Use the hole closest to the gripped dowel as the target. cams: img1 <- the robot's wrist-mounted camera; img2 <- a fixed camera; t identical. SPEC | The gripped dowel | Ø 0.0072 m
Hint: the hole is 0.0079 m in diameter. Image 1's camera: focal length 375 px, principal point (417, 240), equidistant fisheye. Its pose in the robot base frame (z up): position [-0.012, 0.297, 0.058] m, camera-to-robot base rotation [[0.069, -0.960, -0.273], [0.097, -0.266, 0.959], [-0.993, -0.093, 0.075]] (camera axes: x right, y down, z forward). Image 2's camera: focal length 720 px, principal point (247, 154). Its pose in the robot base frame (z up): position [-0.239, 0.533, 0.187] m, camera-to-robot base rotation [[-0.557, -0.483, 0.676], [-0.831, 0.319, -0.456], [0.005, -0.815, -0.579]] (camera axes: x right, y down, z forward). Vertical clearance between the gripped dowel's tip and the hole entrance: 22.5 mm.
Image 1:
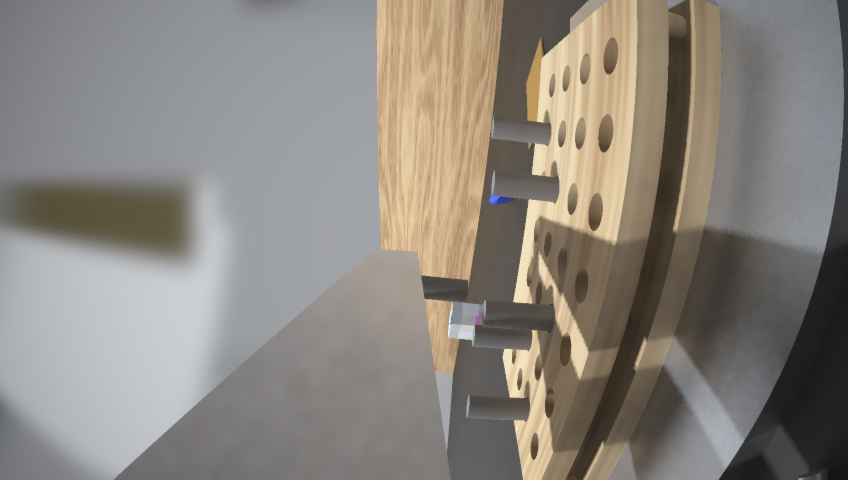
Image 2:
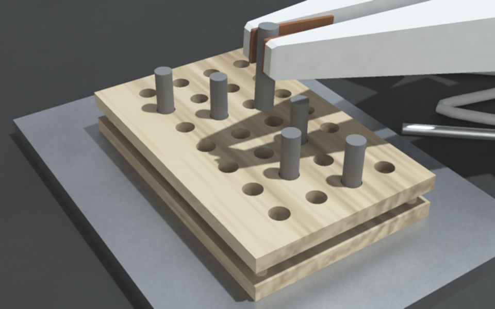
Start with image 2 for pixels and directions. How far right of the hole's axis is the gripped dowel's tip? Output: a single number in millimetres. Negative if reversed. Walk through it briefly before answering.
Leading end at (263, 106), hole at (264, 153)
Gap along the axis ≈ 22.5 mm
Pushed straight in, it lands at (262, 157)
Its miss has a component of 1.3 px left
Scale that way ≈ 2.62 px/mm
Offset = 1.3 / 2.62 = 0.5 mm
=> -0.5

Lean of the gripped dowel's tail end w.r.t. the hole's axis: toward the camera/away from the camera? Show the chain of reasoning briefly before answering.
Leading end at (263, 106)
30 mm back along its center line: (268, 28)
If it were straight, that would be at (265, 30)
The difference has a component of 2.3 px away from the camera
At about 1.29 px/mm, that's 2.3 / 1.29 = 1.8 mm
Its tail end leans asin(1.8 / 30) = 3° that way, so its leading end points toward the camera
=> away

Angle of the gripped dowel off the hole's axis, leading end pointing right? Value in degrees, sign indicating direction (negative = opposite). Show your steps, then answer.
Leading end at (263, 106)
30 mm back along its center line: (268, 28)
If it were straight, that would be at (265, 30)
The difference has a component of 3.0 px right
At about 2.95 px/mm, that's 3.0 / 2.95 = 1.0 mm
Its tail end leans asin(1.0 / 30) = 2° that way, so its leading end points left
=> -2

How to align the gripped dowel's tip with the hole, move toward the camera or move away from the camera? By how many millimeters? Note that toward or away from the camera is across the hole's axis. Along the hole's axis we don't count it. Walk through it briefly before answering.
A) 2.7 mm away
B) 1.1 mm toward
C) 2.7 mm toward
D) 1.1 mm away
Image 2: leading end at (263, 106), hole at (264, 153)
Image 1: leading end at (466, 291), hole at (538, 294)
Let g be the gap along the axis, d the offset away from image 2's camera, and s the offset to the right in image 2
s ≈ -0.5 mm
In image 2 it looks 16.8 mm out along the axis: 0.82 g + 0.58 d = 16.8
In image 1 it looks 22.4 mm out along the axis: 0.97 g - 0.22 d - 0.14 s = 22.4
Solving: g = 22.4 mm, d = -2.7 mm
=> A
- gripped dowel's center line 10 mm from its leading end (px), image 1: (434, 288)
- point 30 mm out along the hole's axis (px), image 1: (442, 285)
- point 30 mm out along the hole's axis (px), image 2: (265, 84)
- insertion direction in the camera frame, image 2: [0.00, 0.82, 0.58]
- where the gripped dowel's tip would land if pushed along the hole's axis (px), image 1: (536, 297)

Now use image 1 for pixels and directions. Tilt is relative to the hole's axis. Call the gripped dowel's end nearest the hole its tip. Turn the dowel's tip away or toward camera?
toward

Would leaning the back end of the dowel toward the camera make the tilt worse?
Yes
